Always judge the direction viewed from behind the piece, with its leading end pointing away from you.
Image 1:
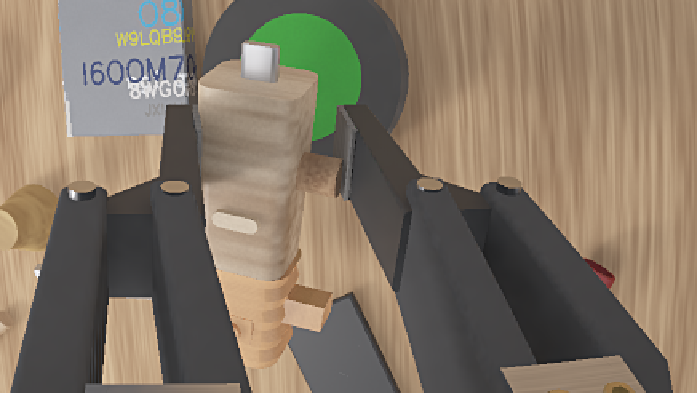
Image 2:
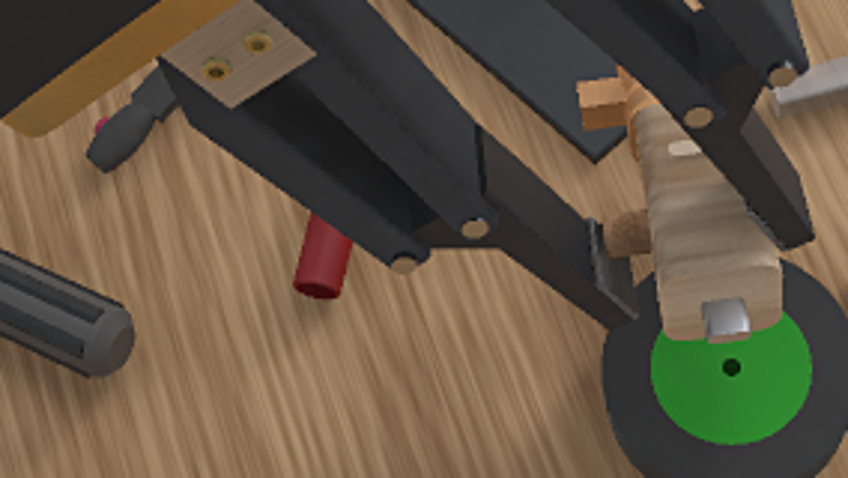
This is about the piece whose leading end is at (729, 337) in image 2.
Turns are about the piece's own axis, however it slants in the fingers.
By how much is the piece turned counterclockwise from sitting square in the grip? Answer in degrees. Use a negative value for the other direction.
26.7
